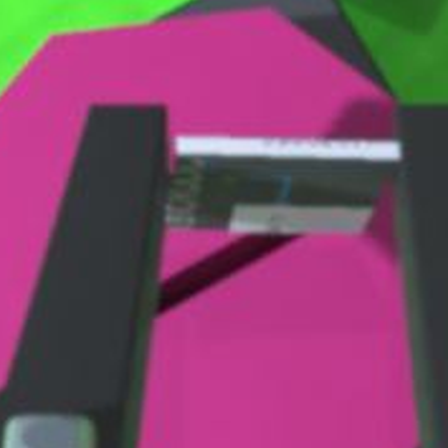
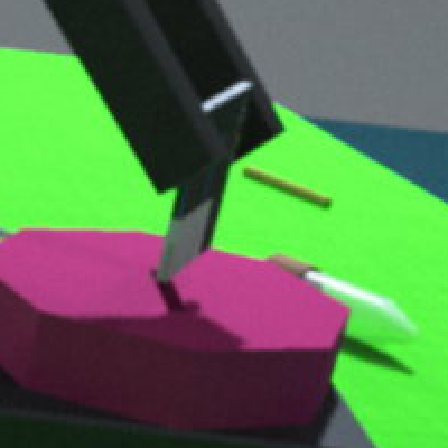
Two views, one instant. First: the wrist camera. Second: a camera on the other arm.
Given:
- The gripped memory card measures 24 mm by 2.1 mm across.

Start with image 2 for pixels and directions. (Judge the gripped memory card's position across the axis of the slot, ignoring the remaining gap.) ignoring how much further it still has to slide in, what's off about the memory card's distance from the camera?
it's too close
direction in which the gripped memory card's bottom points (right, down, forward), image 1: [-0.10, 0.31, 0.94]
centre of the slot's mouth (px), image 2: (168, 290)
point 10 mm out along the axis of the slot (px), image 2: (178, 240)
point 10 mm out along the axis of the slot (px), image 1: (218, 250)
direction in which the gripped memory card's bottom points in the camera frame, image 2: [-0.15, 0.83, 0.54]
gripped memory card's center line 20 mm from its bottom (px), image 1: (278, 179)
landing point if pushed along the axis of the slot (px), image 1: (264, 235)
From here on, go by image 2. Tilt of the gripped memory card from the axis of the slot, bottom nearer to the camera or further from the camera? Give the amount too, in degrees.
further, 6°
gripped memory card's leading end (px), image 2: (184, 263)
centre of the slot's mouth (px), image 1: (222, 264)
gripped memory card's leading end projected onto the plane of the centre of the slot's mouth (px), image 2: (175, 301)
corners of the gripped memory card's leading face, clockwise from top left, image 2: (154, 279), (201, 243), (211, 247), (165, 283)
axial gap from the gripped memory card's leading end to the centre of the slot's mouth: 7.7 mm
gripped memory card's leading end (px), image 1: (263, 224)
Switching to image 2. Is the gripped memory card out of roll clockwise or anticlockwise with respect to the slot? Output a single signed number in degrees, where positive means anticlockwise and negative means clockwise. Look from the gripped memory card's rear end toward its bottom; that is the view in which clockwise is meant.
-30
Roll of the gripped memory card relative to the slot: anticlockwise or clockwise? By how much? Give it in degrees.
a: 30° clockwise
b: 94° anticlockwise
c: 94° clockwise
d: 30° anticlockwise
a
